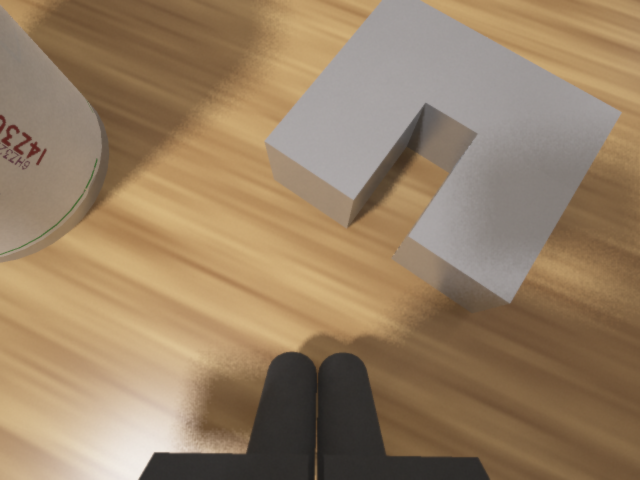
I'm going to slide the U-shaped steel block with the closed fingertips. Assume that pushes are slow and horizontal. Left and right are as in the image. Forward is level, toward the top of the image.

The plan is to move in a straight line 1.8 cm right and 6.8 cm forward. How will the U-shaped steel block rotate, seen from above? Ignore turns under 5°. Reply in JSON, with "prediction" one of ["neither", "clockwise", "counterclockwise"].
{"prediction": "clockwise"}

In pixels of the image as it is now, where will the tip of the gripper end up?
(378, 134)

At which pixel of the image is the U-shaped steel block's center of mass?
(436, 143)

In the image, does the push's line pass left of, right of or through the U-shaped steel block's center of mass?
Left of it

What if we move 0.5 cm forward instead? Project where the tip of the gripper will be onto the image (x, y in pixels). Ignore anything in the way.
(317, 354)

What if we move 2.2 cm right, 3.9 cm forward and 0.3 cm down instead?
(395, 231)
